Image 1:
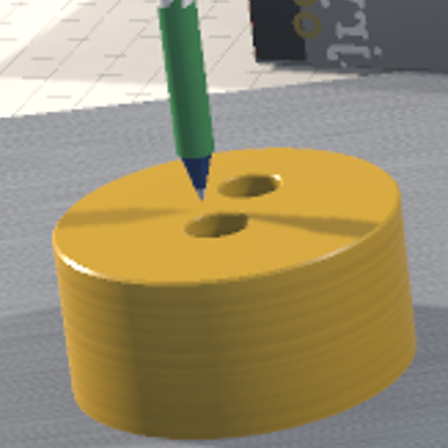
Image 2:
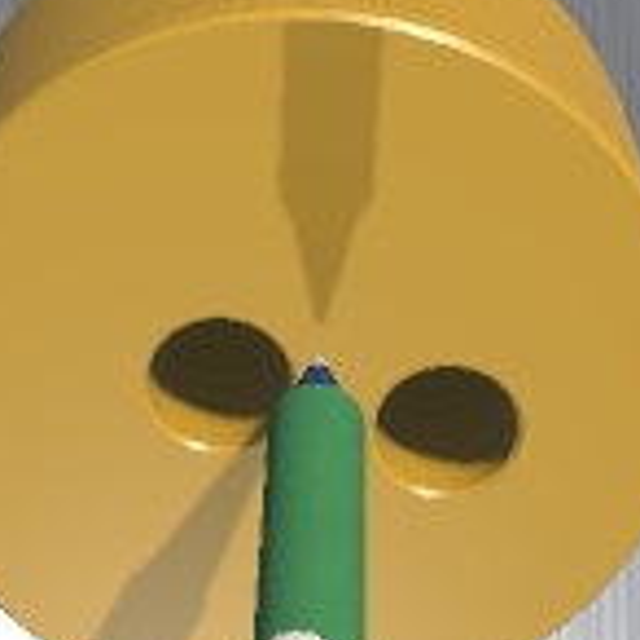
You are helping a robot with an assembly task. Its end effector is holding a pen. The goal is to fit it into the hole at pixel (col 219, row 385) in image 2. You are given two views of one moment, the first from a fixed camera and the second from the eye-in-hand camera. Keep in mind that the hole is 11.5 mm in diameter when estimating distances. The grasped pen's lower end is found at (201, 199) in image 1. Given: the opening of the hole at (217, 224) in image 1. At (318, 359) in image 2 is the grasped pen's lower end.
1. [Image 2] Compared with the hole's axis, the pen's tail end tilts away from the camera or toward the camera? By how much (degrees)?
0°

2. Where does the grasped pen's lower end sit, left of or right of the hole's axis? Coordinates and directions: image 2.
right

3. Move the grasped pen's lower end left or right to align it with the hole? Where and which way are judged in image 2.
left
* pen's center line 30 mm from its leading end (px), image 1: (182, 52)

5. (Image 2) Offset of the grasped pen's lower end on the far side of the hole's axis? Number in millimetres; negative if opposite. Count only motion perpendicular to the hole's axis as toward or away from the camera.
-3

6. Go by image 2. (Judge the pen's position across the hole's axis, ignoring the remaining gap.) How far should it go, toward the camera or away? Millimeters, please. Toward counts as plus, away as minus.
-3 mm
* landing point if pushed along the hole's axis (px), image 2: (318, 347)

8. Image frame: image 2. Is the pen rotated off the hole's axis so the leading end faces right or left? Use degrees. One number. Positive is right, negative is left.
2

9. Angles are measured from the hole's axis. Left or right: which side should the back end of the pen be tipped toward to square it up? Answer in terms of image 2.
Right
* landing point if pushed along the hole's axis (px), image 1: (203, 210)
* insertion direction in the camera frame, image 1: [0.06, 0.96, 0.28]
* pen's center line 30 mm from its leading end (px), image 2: (311, 582)

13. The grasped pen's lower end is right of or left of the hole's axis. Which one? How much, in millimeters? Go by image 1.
left, 2 mm

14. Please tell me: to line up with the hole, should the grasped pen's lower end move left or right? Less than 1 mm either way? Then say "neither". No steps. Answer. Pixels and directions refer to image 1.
right
